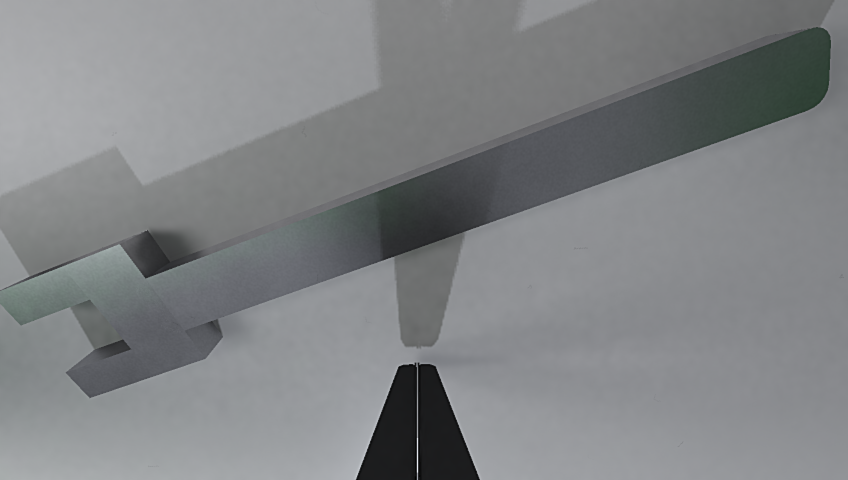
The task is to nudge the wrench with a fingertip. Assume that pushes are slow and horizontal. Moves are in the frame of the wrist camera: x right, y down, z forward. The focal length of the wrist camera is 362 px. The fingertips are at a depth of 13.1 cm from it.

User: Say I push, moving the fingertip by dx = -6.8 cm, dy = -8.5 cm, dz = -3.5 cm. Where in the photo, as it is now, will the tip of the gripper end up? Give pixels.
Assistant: (155, 98)

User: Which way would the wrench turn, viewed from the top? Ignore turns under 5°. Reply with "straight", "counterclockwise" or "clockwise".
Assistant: clockwise
